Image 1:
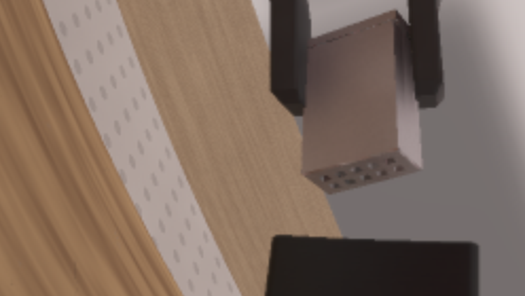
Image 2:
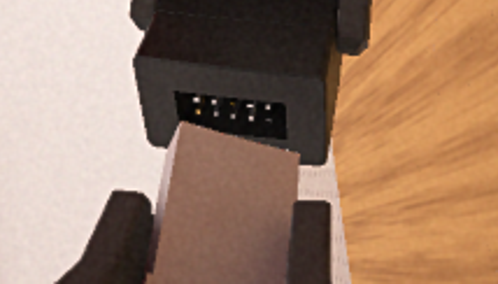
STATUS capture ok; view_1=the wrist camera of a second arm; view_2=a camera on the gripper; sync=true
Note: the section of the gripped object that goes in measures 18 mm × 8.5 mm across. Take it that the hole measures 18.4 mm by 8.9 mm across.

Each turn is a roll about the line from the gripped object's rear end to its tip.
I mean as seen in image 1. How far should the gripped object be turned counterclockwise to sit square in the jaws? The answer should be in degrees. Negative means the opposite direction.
-22.4
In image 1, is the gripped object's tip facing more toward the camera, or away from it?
toward
